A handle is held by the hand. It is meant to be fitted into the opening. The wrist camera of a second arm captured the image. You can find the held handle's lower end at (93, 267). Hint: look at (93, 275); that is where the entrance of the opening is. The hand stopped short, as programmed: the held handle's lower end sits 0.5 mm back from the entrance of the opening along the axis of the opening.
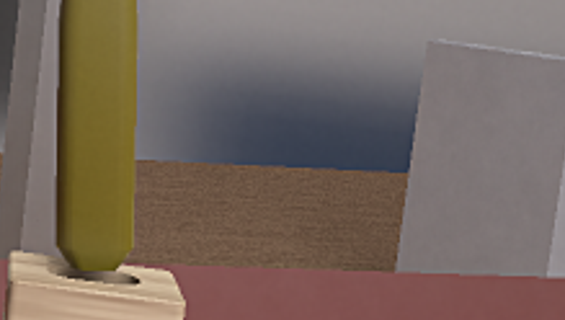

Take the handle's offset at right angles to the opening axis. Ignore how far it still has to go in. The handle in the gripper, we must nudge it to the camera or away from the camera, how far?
To the camera, 3.3 mm.

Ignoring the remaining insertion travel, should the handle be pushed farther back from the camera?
No.

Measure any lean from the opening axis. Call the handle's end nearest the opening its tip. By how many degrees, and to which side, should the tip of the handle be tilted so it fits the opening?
5° to the left

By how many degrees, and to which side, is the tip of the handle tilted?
5° to the right

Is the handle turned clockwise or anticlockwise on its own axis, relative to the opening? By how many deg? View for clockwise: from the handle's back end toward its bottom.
Anticlockwise, 3°

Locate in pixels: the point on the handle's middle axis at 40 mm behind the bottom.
(97, 42)

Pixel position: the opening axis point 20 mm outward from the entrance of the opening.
(106, 162)

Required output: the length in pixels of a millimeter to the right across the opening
6.0

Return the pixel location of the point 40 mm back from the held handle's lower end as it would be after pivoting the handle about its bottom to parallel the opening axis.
(119, 43)

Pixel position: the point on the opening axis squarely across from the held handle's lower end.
(93, 272)

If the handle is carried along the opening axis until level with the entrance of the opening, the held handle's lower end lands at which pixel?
(93, 270)
